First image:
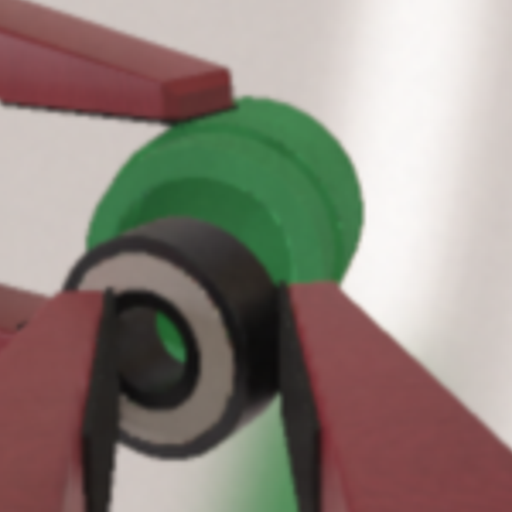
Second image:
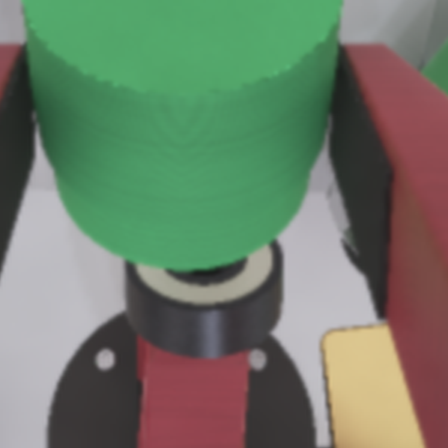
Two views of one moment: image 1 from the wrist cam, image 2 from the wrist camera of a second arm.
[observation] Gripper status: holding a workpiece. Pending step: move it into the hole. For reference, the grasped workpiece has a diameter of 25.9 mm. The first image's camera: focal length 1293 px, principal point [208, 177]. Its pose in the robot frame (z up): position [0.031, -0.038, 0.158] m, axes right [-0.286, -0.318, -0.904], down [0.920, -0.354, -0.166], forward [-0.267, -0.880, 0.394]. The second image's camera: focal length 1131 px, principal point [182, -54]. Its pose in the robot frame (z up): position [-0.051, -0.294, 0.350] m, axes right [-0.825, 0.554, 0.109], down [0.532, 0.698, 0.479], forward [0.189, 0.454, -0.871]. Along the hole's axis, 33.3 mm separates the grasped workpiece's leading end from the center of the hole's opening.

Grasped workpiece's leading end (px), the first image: [192, 325]
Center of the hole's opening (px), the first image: [200, 267]
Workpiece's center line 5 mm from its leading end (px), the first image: [168, 338]
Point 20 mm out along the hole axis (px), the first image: [161, 313]
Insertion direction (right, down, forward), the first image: [0.25, -0.23, 0.94]
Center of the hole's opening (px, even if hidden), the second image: [182, 160]
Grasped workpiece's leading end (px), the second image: [203, 257]
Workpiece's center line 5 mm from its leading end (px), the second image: [203, 282]
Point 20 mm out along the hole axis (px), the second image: [182, 248]
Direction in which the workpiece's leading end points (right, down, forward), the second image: [-0.01, -0.92, -0.38]
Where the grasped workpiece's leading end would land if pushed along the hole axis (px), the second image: [206, 117]
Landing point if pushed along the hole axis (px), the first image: [253, 246]
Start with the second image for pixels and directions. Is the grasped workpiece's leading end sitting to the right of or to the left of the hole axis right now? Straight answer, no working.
Right
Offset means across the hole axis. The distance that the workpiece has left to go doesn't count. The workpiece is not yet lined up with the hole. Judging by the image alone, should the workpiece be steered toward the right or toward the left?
Toward the left
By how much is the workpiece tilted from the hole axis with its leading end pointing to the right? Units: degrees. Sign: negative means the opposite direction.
-1
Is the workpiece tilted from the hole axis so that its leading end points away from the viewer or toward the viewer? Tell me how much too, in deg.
Away, 17°
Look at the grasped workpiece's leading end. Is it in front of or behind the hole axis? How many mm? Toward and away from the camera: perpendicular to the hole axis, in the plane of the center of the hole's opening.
Behind, 8 mm
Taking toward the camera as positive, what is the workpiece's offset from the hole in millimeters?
-8 mm
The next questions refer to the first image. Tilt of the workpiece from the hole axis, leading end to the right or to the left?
Right
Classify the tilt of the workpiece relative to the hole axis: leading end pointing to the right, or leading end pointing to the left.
Right
